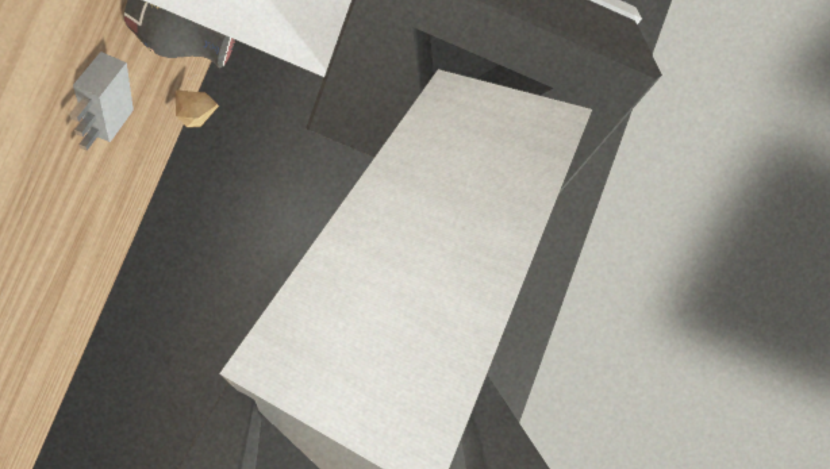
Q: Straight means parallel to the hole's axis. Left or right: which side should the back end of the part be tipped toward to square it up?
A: Right

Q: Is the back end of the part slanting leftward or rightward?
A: It slants leftward.

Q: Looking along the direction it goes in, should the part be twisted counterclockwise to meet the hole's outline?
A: No.

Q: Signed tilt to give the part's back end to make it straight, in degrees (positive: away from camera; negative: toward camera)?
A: -7°

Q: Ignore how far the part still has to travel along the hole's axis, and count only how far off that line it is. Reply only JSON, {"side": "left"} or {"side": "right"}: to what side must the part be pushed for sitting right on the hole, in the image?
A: {"side": "left"}

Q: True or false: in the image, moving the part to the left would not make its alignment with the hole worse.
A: True

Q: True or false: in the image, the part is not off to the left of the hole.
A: True

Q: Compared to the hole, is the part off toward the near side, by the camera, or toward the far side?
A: Toward the far side, 2 mm.

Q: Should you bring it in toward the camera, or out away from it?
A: In toward the camera

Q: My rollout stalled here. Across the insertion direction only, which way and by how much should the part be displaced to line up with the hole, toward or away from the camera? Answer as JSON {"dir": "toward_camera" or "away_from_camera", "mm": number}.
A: {"dir": "toward_camera", "mm": 2}
